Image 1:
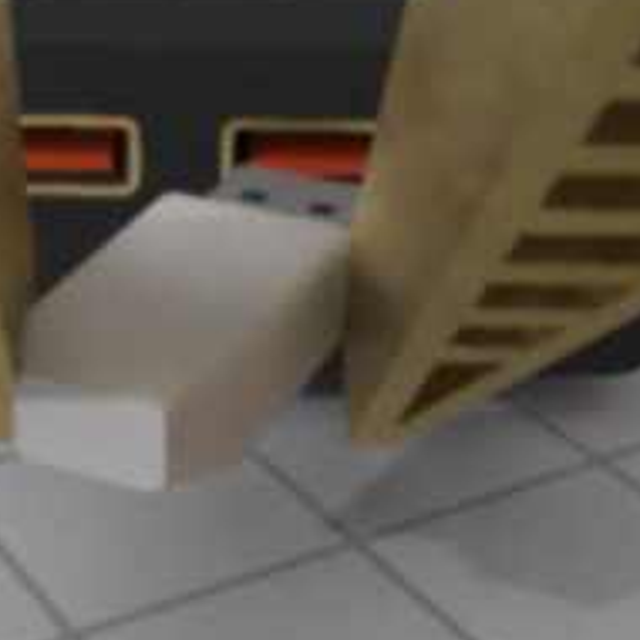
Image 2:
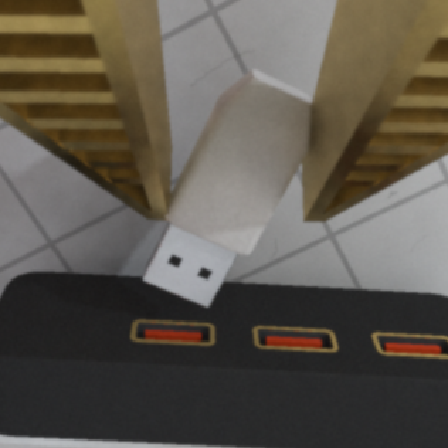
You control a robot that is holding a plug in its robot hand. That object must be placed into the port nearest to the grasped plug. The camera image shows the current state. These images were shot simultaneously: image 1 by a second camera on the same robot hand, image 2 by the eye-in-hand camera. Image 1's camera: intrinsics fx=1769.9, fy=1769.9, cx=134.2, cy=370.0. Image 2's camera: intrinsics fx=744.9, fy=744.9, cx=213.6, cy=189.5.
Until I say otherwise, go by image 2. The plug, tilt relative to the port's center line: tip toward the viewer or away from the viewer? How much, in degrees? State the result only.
away, 1 deg
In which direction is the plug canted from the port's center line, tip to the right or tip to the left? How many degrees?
left, 22 deg
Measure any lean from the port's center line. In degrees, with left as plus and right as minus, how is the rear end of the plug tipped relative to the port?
-22°
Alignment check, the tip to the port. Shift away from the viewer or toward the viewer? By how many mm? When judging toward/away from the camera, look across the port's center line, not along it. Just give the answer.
0 mm
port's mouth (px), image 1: (310, 160)
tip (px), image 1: (313, 203)
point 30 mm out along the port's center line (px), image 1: (321, 334)
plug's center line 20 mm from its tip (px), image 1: (209, 309)
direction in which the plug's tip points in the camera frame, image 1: [0.43, -0.43, 0.80]
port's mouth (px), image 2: (173, 332)
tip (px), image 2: (176, 288)
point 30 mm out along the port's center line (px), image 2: (183, 167)
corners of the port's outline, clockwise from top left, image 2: (137, 322), (210, 326), (210, 343), (134, 339)
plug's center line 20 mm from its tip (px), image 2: (229, 187)
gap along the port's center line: 9 mm
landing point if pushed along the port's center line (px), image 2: (173, 332)
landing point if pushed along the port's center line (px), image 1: (310, 160)
